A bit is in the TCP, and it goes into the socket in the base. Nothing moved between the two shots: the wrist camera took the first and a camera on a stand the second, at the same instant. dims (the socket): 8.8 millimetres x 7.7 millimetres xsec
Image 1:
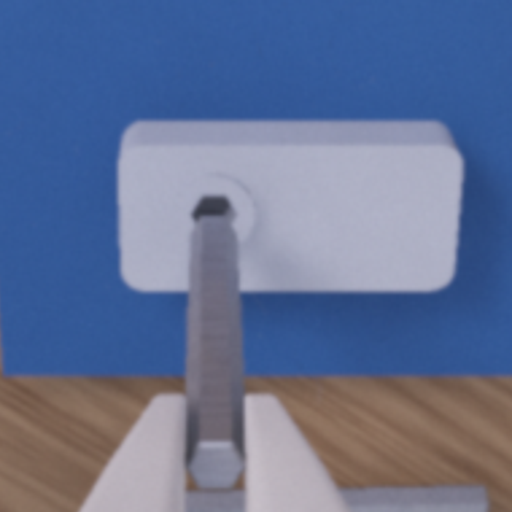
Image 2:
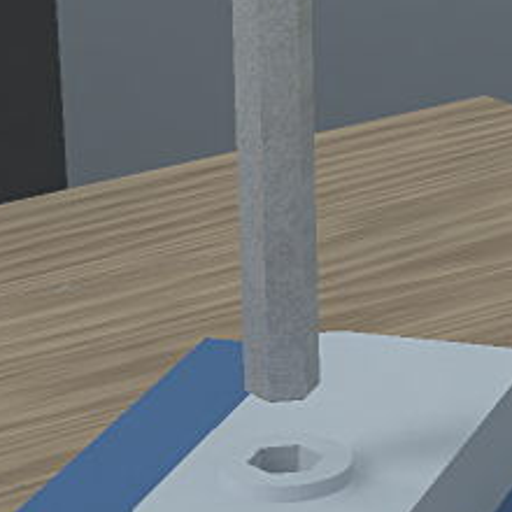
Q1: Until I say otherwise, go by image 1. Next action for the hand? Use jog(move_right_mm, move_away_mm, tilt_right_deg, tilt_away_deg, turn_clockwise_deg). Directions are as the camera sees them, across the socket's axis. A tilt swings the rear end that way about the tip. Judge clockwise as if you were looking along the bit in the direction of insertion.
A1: jog(0.1, 0.0, 0, 0, 0)
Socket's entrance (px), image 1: (214, 215)
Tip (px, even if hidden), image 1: (213, 233)
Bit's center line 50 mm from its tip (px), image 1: (215, 371)
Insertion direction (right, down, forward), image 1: [0.00, -0.45, 0.90]
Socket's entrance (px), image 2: (285, 459)
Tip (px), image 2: (282, 390)
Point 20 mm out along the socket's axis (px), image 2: (279, 291)
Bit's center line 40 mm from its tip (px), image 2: (272, 42)
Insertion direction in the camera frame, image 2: [0.05, 0.94, 0.34]
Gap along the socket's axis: 0.0083 m
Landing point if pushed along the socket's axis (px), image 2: (284, 459)
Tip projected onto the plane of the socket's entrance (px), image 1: (213, 215)
